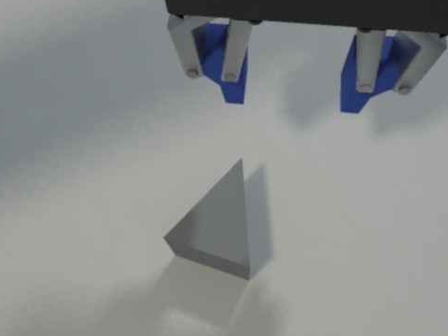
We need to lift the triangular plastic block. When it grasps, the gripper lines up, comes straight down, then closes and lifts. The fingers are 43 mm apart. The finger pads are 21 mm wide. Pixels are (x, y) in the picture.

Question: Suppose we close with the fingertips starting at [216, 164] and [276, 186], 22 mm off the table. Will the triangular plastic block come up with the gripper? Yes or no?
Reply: Yes
